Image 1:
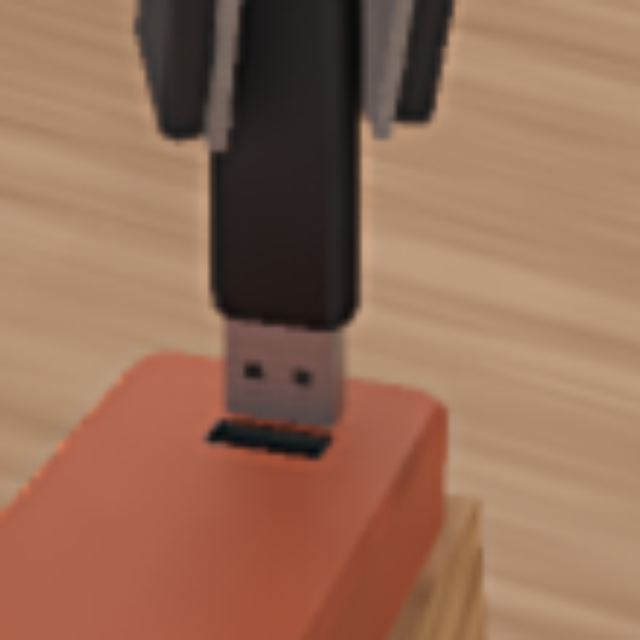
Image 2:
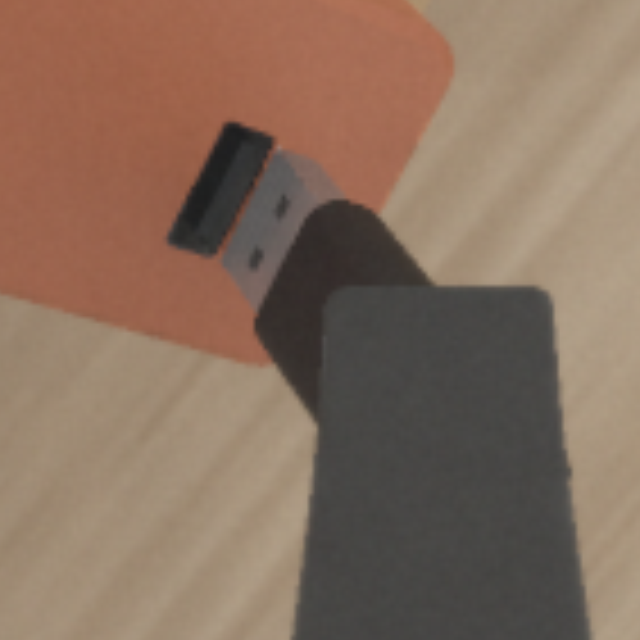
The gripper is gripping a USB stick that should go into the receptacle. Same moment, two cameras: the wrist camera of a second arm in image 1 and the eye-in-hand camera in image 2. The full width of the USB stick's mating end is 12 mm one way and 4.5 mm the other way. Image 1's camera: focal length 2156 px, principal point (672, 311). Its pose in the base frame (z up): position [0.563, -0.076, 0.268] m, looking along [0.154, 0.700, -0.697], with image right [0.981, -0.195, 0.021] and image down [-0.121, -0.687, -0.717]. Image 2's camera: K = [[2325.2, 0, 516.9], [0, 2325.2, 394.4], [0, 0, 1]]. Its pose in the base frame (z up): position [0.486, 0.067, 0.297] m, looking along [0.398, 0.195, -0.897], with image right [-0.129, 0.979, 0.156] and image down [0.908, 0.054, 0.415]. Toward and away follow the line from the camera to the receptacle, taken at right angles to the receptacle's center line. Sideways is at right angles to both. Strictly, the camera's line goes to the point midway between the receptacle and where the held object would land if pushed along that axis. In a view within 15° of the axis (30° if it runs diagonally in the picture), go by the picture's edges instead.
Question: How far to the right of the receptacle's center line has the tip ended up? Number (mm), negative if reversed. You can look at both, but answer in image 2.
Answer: 2.4
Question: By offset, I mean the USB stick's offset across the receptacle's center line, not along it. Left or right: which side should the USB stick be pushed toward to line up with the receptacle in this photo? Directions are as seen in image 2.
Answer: left
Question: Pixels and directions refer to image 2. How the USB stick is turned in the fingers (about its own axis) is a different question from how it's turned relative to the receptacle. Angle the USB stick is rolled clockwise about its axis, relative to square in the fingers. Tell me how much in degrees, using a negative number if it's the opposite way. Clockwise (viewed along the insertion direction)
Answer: 30.3
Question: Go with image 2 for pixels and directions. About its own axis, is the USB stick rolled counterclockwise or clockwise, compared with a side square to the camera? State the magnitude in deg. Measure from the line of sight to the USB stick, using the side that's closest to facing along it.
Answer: counterclockwise, 30.8 degrees
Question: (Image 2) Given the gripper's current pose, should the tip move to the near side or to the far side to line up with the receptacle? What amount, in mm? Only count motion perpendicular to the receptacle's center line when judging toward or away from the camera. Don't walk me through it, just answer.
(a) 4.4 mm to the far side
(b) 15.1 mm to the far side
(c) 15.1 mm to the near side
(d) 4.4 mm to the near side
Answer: d
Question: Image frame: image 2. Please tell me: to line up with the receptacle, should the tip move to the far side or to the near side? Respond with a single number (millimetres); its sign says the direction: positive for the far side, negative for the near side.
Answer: -4.4
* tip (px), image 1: (285, 412)
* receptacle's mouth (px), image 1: (268, 439)
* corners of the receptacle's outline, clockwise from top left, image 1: (220, 419), (331, 436), (317, 458), (203, 441)
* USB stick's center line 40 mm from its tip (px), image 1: (285, 55)
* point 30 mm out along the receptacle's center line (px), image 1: (266, 172)
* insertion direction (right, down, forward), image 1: [-0.08, 0.90, 0.44]
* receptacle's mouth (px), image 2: (220, 190)
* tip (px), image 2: (268, 210)
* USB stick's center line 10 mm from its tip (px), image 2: (307, 263)
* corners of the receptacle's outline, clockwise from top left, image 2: (228, 123), (273, 139), (212, 255), (167, 241)
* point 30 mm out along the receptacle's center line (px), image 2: (343, 361)
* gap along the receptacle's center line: 0.5 mm
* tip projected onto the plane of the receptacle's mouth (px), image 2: (266, 208)
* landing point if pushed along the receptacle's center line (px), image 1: (285, 417)
